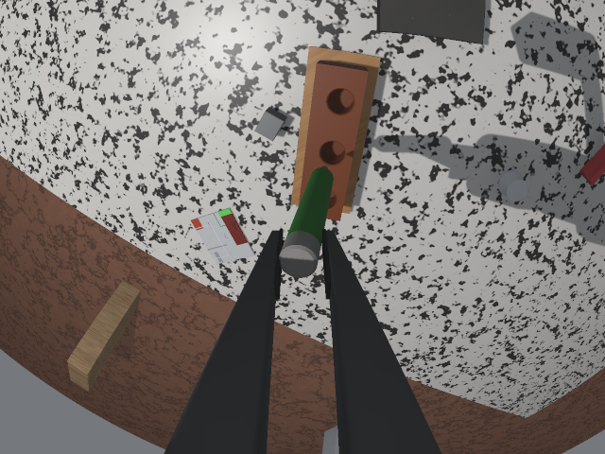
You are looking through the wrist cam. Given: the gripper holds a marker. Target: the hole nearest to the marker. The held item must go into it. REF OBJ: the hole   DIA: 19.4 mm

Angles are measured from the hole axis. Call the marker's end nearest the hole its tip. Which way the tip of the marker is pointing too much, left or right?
It points too much to the right.

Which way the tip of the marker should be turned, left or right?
It should be turned to the left.

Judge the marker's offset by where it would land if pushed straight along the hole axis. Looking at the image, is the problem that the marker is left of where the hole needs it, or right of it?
It's left of it.

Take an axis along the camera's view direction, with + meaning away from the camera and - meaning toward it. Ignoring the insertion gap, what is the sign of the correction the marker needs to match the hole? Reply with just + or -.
+

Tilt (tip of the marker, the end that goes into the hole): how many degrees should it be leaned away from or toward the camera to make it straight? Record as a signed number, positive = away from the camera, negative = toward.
-6°

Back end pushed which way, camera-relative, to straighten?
Away from the camera.
